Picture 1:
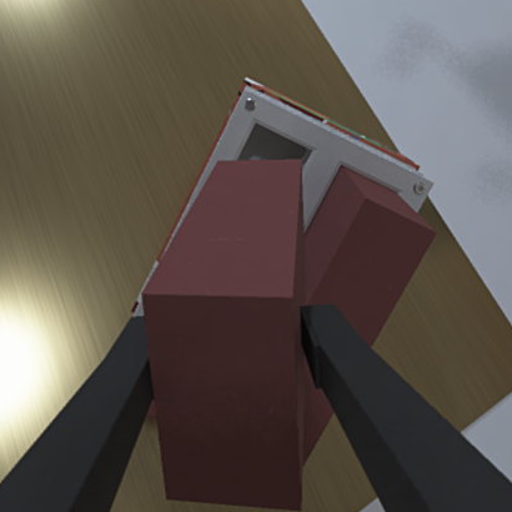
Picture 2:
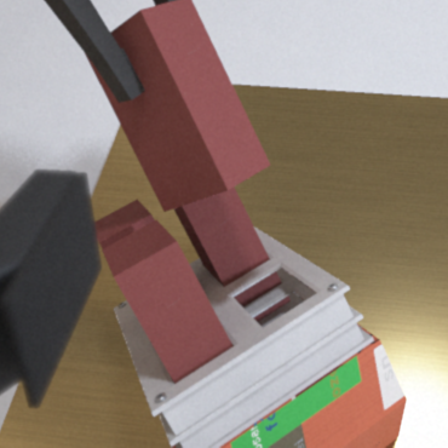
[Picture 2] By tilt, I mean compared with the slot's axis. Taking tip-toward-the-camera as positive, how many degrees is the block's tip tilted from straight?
9 degrees
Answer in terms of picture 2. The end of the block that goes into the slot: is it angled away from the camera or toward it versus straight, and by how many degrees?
Toward the camera, 9°
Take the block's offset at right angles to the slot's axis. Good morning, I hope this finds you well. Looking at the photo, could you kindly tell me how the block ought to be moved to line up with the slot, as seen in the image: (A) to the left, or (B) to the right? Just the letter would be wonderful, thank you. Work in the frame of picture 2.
B
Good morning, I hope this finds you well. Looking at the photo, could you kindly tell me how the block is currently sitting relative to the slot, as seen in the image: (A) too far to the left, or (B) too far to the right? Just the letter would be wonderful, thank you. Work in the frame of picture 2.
A
